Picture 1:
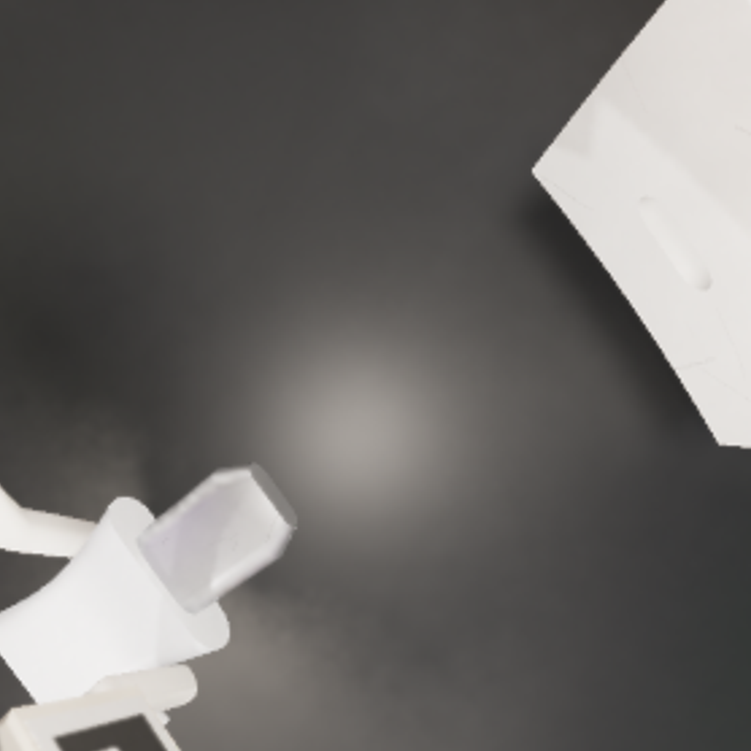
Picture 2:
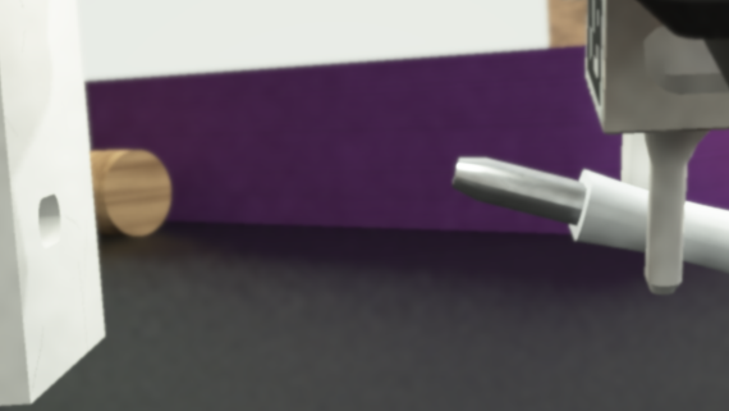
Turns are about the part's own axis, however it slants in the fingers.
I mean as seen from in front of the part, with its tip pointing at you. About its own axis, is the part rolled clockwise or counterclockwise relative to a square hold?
Counterclockwise
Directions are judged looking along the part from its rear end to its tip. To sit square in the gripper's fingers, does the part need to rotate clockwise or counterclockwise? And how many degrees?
Counterclockwise, 17°
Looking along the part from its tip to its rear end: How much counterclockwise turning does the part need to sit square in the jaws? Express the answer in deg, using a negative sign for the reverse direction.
-17
